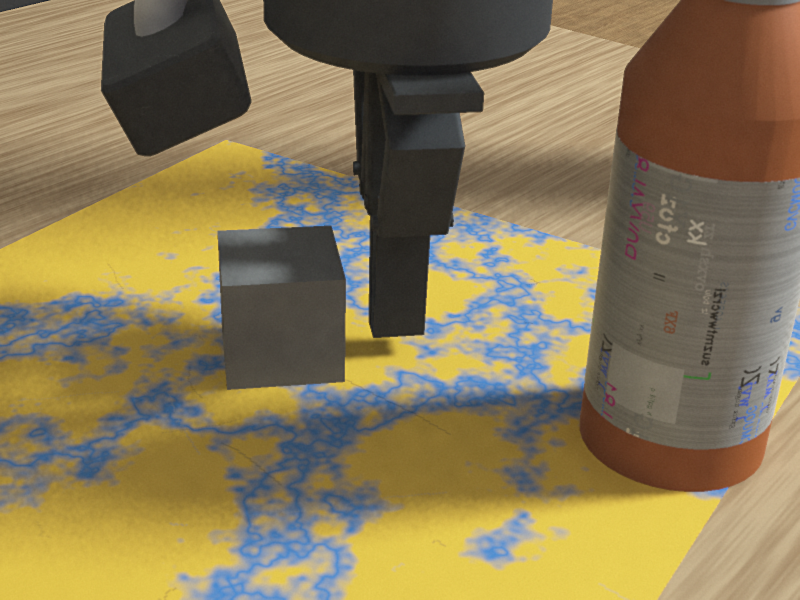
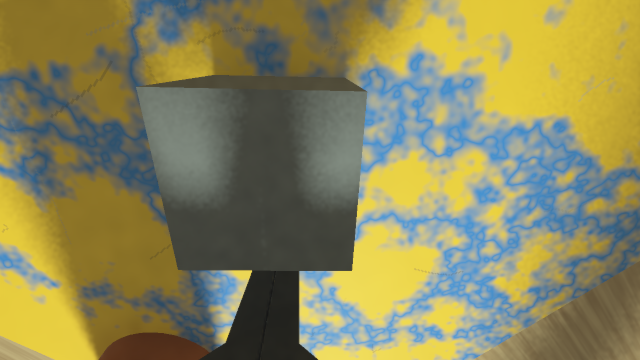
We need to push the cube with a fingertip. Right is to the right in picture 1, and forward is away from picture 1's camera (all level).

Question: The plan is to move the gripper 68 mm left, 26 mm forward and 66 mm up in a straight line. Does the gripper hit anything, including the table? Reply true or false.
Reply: true
